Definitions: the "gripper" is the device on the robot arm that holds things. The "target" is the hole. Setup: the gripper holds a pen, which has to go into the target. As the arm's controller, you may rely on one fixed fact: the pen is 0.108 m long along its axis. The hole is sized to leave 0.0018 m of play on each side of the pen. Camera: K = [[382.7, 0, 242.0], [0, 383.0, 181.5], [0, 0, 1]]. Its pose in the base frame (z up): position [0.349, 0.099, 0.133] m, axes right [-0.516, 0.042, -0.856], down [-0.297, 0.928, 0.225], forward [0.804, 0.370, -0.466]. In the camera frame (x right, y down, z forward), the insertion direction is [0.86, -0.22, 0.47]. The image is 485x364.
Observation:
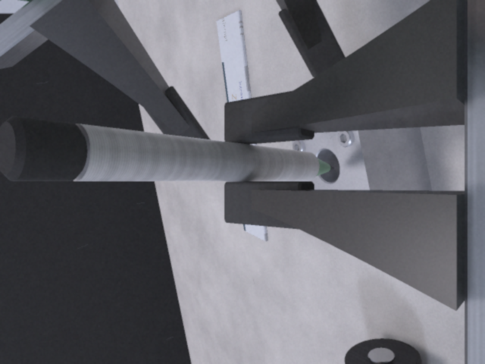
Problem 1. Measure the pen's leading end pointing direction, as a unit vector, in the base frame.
[0.29, 0.31, -0.90]
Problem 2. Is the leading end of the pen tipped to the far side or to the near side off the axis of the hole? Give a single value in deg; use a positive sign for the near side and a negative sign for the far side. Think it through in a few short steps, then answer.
If it were straight, the pen would be seen about 49° from end-on
It's seen about 26° from end-on
Its back end leans 49 - 26 = 23° to the near side, so its leading end points to the far side
Answer: -23
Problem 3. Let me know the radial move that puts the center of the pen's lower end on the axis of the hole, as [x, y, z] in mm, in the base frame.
[8.6, 2.7, 0.0]
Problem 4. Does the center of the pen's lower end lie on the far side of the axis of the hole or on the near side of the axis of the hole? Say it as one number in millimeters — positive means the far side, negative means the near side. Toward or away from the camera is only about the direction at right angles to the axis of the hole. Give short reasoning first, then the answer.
Leading end at (333, 168), hole at (326, 166)
Gap along the axis ≈ 5.0 mm
Pushed straight in, it lands at (343, 165)
Its miss has a component of 15.8 px to the near side
Scale that way ≈ 1.77 px/mm
Offset = 15.8 / 1.77 = 8.9 mm
Answer: -8.9
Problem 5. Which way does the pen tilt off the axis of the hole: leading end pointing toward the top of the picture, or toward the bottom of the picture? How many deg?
9° down
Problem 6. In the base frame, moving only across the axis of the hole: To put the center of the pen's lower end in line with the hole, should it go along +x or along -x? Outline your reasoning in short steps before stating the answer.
Move toward the bottom of the picture ≈ -1.3 mm, along [-0.44, 0.90, 0.00]
Move to the far side ≈ 8.9 mm, along [0.90, 0.44, 0.00]
x: -1.3 × -0.44 + 8.9 × 0.9 = 8.6 mm
Answer: +x
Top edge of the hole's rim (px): (322, 149)
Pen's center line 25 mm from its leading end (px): (297, 166)
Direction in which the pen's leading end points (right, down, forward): [0.64, 0.00, 0.77]
